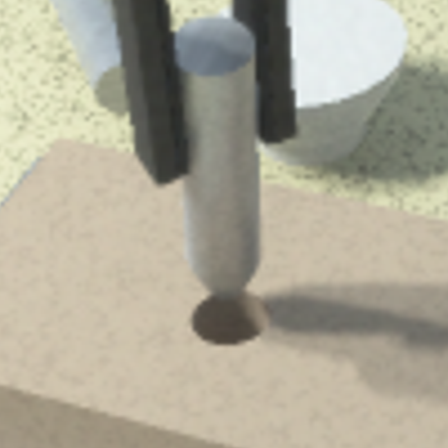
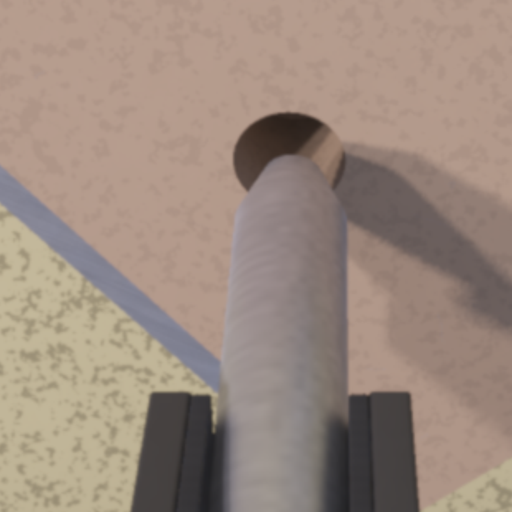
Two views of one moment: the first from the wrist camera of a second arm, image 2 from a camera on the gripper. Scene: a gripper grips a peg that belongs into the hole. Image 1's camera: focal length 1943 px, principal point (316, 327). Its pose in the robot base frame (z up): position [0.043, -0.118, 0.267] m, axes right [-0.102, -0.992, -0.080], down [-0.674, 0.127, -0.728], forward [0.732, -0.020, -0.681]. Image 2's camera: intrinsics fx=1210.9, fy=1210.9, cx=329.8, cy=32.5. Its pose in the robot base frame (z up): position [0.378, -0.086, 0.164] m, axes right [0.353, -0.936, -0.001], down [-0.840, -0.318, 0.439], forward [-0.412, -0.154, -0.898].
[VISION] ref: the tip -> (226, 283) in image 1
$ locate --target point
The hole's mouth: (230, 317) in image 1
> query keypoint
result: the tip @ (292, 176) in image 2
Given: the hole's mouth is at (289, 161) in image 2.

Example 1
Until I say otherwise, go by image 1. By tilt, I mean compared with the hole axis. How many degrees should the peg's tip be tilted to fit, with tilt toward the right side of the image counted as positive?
3°
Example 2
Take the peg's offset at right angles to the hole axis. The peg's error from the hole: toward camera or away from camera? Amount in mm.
Away from camera, 1.9 mm.
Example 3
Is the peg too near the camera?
No
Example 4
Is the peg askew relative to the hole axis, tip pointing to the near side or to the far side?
Far side
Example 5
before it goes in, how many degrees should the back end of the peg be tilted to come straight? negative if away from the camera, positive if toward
-10°
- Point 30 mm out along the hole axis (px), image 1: (211, 187)
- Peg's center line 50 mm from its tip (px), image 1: (214, 84)
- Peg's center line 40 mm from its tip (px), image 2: (280, 467)
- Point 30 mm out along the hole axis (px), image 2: (280, 313)
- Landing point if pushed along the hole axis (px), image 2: (294, 148)
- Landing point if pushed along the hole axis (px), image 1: (230, 310)
